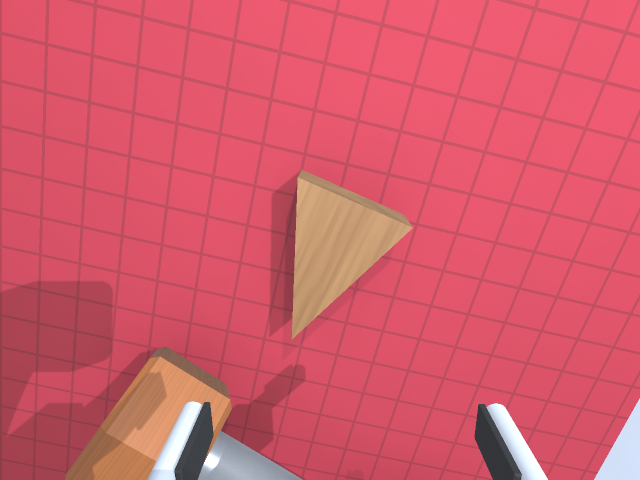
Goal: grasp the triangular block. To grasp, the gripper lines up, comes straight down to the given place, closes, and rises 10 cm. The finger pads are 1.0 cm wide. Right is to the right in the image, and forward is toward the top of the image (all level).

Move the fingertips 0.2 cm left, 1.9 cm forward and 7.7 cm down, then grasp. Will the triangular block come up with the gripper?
Yes

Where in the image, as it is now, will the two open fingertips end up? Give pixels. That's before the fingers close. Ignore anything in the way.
[255, 246] and [412, 246]
